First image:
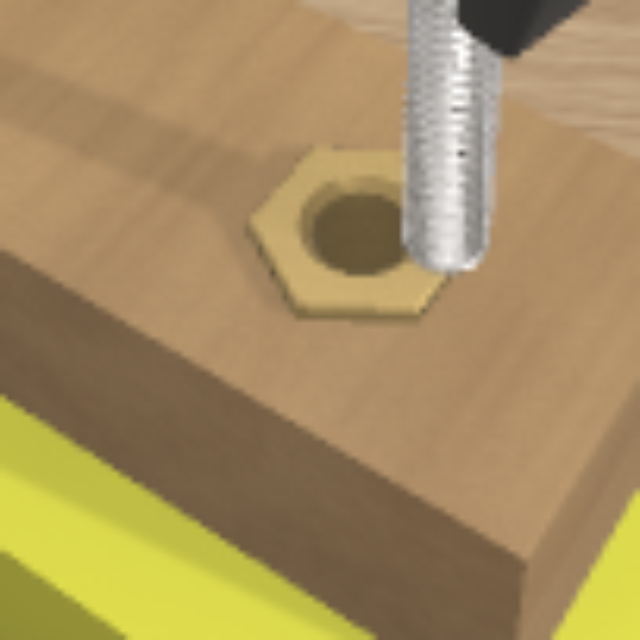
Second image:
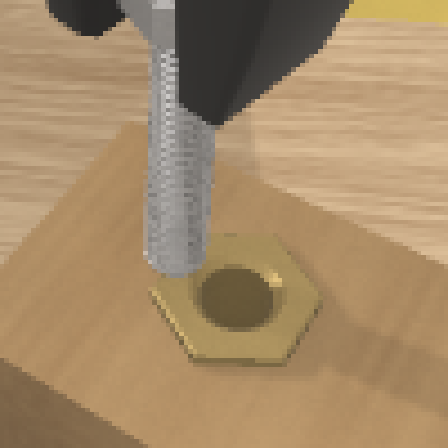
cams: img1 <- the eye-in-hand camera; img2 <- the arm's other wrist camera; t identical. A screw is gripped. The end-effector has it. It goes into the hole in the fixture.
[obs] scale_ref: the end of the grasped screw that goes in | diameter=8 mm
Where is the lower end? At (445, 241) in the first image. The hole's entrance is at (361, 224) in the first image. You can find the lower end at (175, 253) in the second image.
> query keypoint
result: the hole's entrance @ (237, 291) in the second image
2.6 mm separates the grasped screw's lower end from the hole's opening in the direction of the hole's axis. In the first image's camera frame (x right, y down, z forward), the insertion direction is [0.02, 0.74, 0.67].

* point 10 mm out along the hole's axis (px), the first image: (361, 155)
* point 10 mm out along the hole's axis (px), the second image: (242, 243)
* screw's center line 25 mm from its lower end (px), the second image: (182, 119)
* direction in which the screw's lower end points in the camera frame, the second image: [0.02, 0.74, 0.67]
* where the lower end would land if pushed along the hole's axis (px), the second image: (175, 266)
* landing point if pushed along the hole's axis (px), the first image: (445, 258)
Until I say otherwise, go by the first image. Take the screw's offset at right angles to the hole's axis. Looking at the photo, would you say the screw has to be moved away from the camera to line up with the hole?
Yes
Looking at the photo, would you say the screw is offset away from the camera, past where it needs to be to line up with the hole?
No
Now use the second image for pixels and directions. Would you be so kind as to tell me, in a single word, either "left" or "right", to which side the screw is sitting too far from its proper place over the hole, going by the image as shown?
left
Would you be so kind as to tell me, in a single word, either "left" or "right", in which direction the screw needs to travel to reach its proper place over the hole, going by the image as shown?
right
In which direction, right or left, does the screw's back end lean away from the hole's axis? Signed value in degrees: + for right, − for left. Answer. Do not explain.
0
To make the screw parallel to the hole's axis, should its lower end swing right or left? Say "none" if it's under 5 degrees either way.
none
